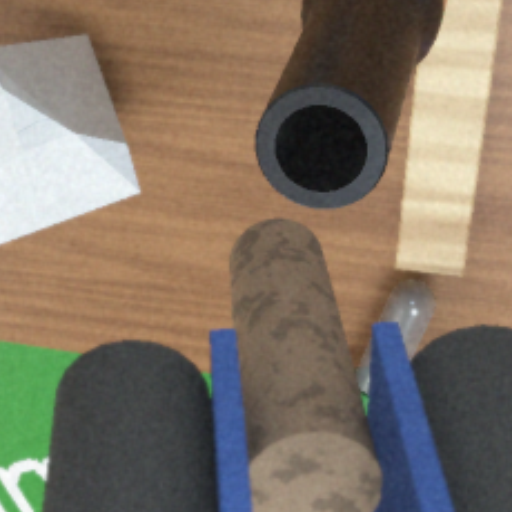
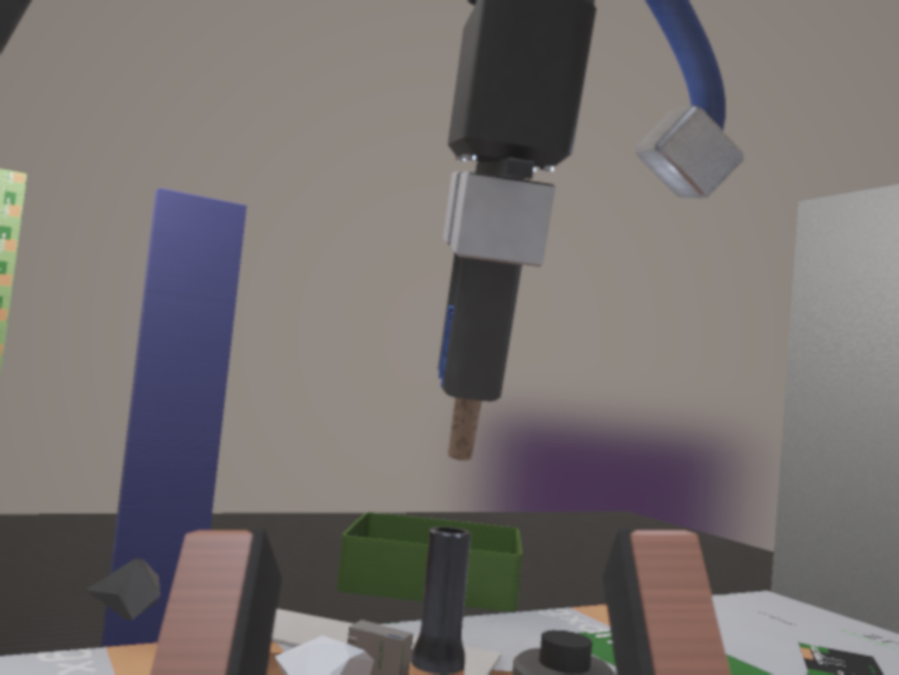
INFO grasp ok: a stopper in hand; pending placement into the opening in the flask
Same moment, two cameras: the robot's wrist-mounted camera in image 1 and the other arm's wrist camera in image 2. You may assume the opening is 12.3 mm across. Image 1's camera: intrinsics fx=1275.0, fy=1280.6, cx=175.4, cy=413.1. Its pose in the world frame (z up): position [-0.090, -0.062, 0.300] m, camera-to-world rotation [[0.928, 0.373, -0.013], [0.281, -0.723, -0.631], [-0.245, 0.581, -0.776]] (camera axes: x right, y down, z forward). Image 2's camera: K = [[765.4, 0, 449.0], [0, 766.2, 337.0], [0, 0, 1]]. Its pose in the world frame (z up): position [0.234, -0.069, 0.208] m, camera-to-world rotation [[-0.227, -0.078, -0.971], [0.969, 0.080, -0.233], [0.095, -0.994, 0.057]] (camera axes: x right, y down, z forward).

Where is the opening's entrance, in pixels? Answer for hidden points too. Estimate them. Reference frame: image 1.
(320, 149)
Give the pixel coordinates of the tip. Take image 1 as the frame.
(276, 260)
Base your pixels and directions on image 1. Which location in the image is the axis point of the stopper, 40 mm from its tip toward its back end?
(311, 484)
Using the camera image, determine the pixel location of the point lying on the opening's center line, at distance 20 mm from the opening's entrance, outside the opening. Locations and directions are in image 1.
(294, 220)
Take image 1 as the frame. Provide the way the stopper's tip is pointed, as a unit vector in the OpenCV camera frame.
[-0.01, -0.57, 0.82]
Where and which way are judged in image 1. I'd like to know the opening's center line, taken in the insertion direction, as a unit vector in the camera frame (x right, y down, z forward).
[0.24, -0.58, 0.78]
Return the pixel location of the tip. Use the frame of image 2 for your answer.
(459, 456)
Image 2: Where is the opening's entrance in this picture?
(450, 530)
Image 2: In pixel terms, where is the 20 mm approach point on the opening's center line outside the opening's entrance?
(455, 483)
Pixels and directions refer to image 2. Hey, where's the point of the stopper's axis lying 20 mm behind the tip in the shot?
(466, 411)
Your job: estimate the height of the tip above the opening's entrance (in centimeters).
3.1 cm
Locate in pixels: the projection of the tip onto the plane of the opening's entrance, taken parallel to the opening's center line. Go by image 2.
(452, 530)
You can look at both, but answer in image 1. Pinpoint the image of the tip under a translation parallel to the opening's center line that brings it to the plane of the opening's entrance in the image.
(320, 142)
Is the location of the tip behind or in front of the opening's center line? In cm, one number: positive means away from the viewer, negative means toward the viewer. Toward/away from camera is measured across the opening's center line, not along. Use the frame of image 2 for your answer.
0.0
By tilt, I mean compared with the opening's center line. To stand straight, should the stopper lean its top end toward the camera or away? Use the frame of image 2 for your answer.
away
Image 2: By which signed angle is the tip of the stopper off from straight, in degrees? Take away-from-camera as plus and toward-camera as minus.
+15°
